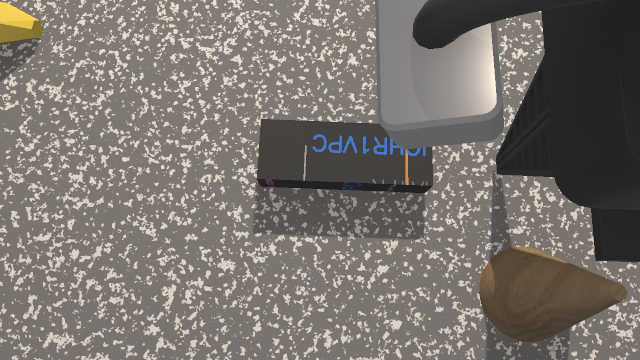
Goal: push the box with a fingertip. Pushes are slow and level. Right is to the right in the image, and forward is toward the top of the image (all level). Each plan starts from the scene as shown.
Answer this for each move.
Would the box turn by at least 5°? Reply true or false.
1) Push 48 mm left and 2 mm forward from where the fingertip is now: false
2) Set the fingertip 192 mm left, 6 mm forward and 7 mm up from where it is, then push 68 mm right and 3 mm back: false
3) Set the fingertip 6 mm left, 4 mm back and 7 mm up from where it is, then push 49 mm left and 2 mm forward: false
